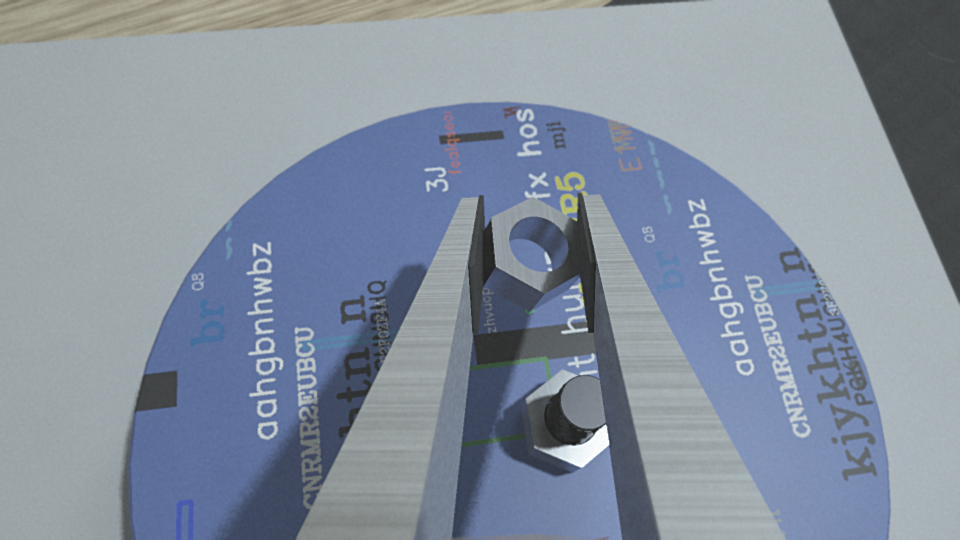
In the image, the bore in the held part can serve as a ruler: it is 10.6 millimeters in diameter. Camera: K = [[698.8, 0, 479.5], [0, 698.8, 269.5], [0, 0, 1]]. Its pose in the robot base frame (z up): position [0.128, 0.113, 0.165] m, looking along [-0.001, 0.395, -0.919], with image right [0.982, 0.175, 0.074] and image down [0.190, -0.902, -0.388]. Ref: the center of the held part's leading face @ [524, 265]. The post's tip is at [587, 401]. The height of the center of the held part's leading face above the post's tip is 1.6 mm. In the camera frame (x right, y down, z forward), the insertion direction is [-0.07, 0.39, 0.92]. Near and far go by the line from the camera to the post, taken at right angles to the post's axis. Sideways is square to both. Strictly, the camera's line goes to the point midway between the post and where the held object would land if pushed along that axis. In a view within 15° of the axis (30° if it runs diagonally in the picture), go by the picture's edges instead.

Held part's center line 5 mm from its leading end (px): [532, 252]
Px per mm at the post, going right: 6.0
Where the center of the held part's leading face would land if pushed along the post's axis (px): [522, 268]
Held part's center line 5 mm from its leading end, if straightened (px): [527, 253]
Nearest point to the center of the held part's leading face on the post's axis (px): [589, 399]
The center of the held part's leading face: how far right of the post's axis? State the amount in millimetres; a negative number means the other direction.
-21.2
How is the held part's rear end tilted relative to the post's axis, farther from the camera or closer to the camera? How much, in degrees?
7° farther
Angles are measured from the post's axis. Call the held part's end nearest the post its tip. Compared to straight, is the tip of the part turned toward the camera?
Yes
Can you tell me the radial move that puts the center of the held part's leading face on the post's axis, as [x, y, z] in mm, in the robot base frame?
[14.5, -22.1, 0.0]
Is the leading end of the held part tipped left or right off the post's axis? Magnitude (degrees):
7° left
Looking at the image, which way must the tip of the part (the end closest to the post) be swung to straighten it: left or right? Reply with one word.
right
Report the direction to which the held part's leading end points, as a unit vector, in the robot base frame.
[-0.16, -0.07, -0.98]
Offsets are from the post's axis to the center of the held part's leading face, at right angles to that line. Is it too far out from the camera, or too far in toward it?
Too far out from the camera, 15.9 mm.
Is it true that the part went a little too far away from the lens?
Yes
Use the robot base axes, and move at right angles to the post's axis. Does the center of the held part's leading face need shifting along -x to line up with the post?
No
